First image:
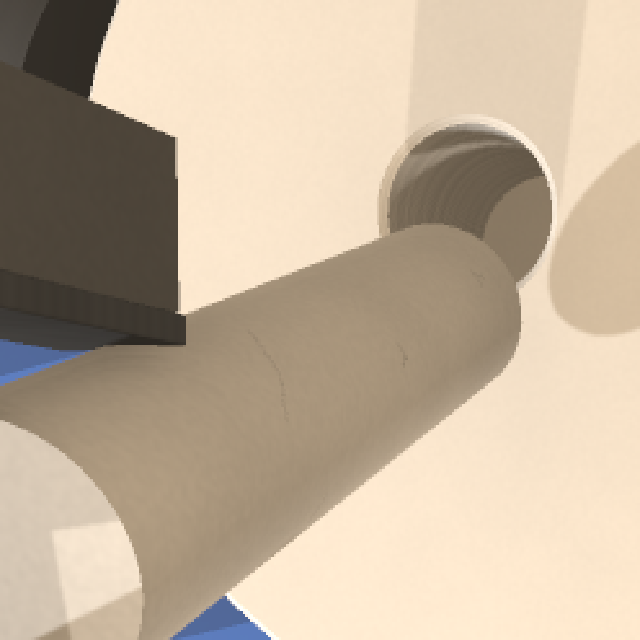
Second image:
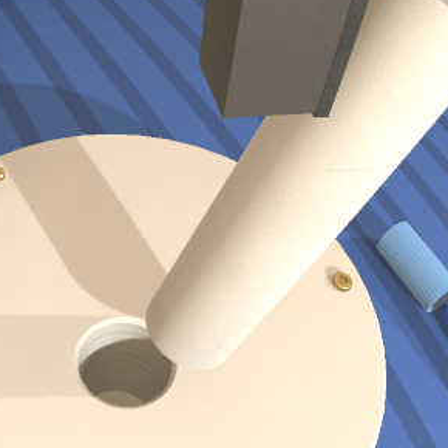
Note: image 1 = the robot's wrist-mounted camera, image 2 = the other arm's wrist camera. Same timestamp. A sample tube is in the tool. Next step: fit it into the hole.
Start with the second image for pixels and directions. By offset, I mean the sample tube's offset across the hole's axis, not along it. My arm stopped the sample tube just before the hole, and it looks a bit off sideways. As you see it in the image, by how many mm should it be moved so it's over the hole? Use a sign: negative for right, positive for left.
+11.7 mm

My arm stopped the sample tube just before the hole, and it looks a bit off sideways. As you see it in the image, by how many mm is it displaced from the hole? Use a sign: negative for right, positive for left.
-11.7 mm

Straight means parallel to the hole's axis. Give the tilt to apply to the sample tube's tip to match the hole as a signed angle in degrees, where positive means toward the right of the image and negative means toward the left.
+14°

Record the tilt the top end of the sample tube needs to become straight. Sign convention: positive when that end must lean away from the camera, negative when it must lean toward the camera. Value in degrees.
-6°

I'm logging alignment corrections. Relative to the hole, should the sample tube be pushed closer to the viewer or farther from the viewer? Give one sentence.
It should be pushed closer to the viewer.
